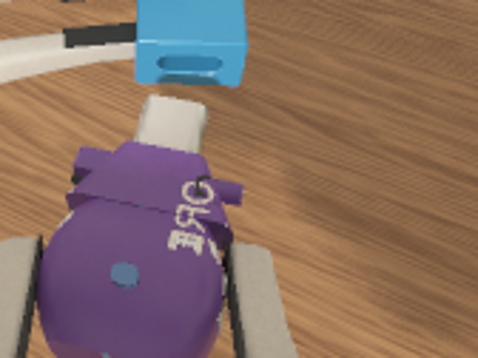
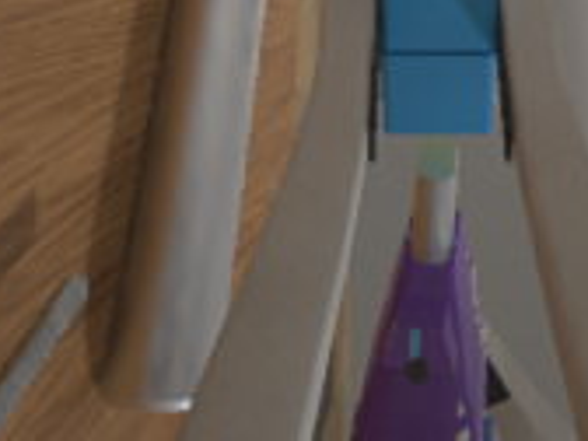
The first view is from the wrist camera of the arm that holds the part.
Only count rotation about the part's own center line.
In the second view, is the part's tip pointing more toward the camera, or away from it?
toward
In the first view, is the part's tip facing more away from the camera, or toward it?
away
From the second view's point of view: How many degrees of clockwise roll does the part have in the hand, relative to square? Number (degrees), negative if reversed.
+6.7
